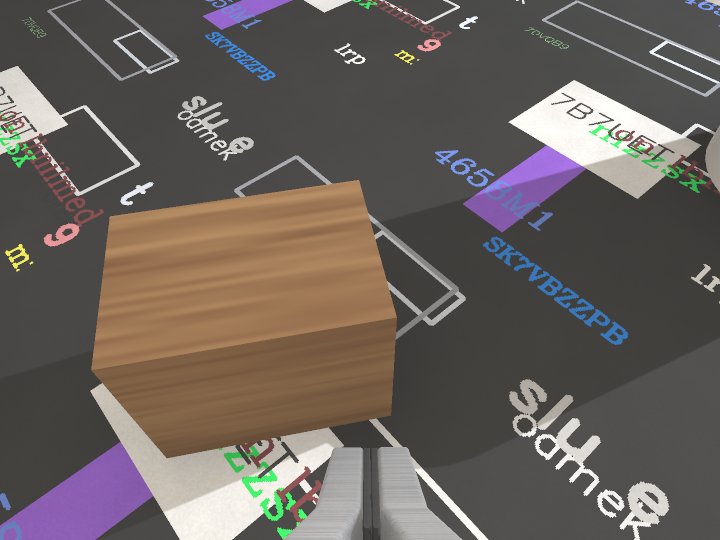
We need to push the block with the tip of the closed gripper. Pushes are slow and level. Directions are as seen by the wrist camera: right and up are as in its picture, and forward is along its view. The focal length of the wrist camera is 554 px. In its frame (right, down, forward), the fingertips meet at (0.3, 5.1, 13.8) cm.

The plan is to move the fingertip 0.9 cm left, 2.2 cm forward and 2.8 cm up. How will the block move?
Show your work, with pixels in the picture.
The push goes from (370, 474) to (339, 347).
In the picture, it goes mostly up.
The center of mass is at (260, 323).
The push's line passes right of the center of mass.
Pushing up, right of the center of mass, turns it counterclockwise.
Answer: It slides, and turns counterclockwise by about 15° (seen from above).
